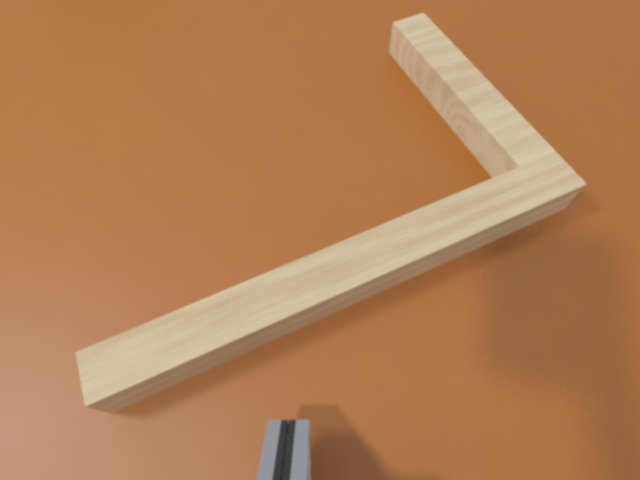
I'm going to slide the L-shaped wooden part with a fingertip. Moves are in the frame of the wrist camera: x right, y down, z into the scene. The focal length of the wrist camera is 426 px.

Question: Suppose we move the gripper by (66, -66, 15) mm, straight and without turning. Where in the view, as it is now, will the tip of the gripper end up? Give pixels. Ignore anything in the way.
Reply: (516, 200)

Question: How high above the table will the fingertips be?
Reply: 28 mm

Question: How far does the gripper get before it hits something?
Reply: All the way
